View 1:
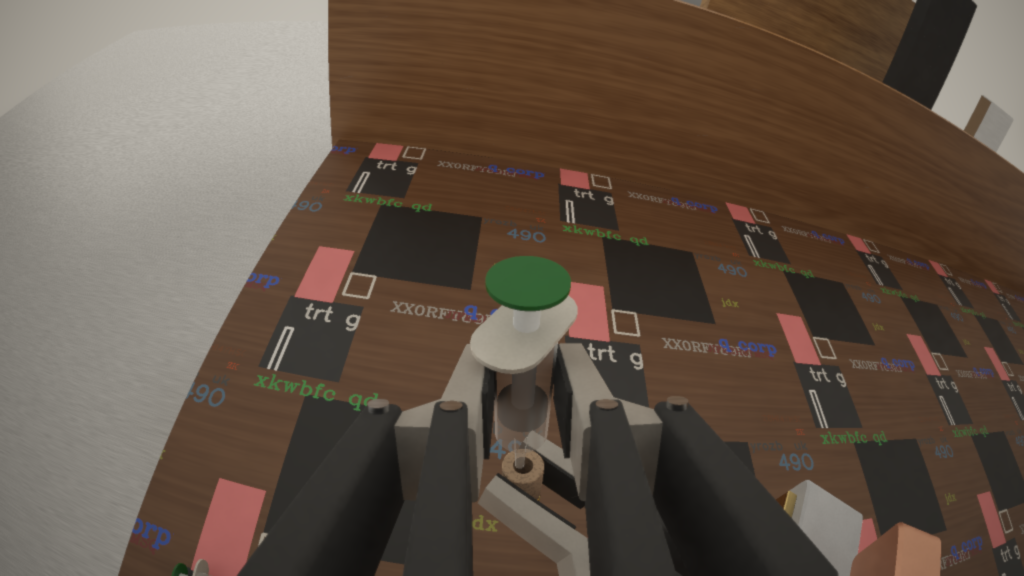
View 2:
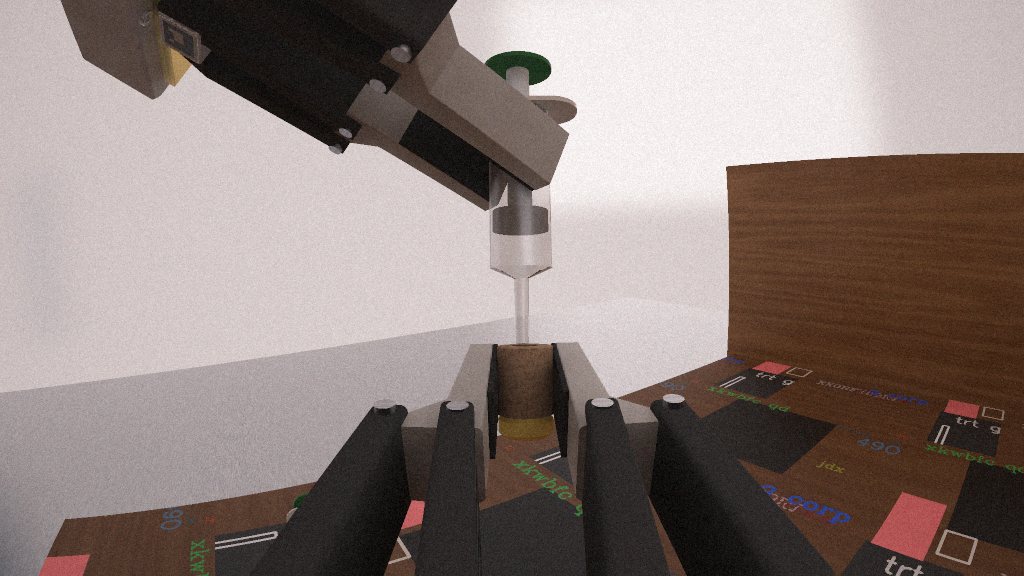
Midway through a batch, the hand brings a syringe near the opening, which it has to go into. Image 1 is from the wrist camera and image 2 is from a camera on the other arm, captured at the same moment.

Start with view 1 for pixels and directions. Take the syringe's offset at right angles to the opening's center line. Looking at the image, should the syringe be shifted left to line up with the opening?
No
